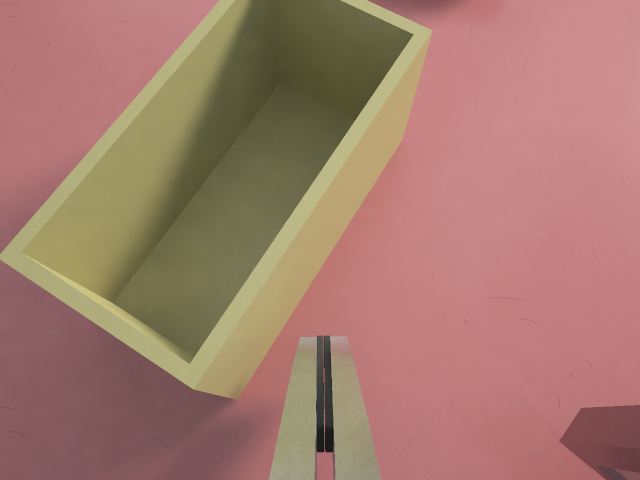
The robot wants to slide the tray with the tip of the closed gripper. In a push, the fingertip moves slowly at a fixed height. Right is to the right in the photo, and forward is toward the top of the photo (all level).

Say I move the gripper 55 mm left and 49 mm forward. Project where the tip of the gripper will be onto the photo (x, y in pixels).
(165, 203)

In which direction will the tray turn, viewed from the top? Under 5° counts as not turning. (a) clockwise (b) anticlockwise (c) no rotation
a

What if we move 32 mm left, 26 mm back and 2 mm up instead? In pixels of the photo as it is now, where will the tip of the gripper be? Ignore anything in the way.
(215, 436)

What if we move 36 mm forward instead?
(323, 238)

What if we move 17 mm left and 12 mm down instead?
(271, 351)
